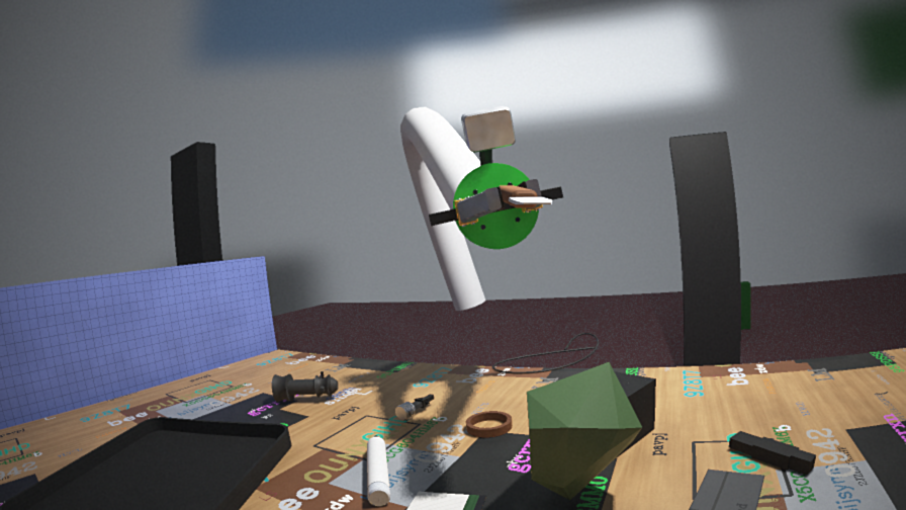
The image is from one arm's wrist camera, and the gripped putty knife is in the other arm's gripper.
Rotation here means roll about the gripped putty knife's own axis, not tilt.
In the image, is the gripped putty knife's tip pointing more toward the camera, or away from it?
Toward
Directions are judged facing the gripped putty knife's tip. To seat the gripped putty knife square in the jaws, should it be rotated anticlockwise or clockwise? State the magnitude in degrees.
11° anticlockwise
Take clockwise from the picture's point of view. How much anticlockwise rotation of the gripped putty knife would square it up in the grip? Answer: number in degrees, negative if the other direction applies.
11
